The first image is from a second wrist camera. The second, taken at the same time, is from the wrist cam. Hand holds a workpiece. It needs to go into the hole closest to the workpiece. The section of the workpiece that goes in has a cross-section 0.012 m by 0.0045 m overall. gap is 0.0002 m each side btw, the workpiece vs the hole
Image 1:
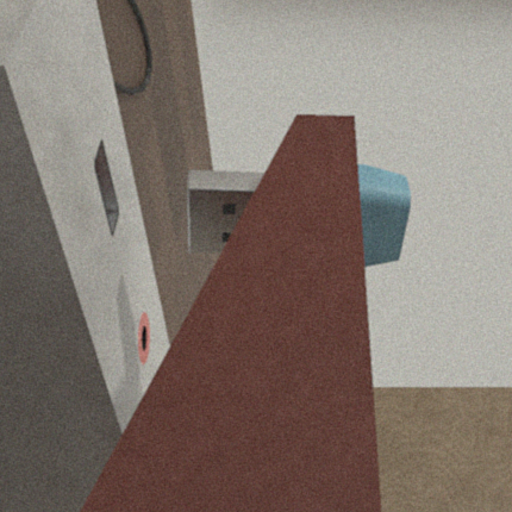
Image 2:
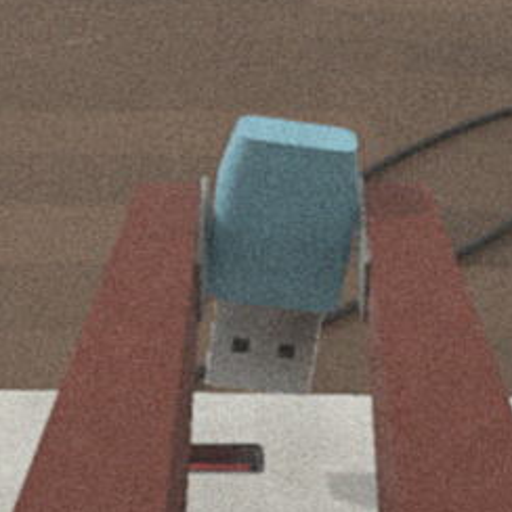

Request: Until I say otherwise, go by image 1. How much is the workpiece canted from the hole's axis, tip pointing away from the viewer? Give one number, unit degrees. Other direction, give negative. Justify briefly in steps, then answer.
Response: Tip at (188, 212)
30 mm back along its center line: (393, 218)
If it were straight, that would be at (397, 214)
The difference has a component of 2.2 px away from the viewer
At about 0.57 px/mm, that's 2.2 / 0.57 = 3.9 mm
Its tail end leans asin(3.9 / 30) = 7° that way, so its tip points toward the viewer
Answer: -7
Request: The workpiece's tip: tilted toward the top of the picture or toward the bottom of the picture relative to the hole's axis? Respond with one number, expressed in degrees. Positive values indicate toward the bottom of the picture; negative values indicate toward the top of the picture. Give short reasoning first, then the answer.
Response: Tip at (188, 212)
30 mm back along its center line: (393, 218)
If it were straight, that would be at (397, 214)
The difference has a component of 4.2 px toward the bottom of the picture
At about 6.79 px/mm, that's 4.2 / 6.79 = 0.6 mm
Its tail end leans asin(0.6 / 30) = 1° that way, so its tip points toward the top of the picture
Answer: -1
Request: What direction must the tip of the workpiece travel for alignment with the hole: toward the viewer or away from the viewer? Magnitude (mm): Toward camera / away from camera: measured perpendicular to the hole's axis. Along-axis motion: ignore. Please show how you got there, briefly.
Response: Image 1: tip at (188, 212), hole at (107, 189)
Image 2: tip at (256, 381), hole at (208, 457)
Let g be the gap along the axis, d the offset away from image 1's camera, and s the offset downward in image 1
s ≈ 3.0 mm
In image 1 it looks 11.0 mm out along the axis: 0.97 g + 0.25 d = 11.0
In image 2 it looks 5.3 mm across the axis (right is positive): 0.64 d + 0.77 s = 5.3
Solving: g = 10.1 mm, d = 4.7 mm
Answer: toward, 4.7 mm
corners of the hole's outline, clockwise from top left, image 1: (101, 141), (118, 211), (112, 234), (94, 164)
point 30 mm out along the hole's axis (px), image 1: (327, 192)
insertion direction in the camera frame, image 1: [-1.00, -0.01, -0.07]
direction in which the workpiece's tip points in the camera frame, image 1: [-0.98, -0.02, -0.20]
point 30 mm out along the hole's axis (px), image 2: (216, 239)
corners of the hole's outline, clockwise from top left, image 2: (156, 444), (259, 446), (261, 471), (155, 470)
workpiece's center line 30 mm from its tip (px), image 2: (295, 143)
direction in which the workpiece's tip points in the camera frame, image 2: [-0.15, 0.90, 0.41]
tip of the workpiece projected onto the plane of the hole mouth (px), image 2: (252, 450)
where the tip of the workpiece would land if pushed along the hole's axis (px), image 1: (116, 211)
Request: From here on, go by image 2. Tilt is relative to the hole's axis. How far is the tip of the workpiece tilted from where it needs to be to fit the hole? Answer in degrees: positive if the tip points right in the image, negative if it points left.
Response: -5°
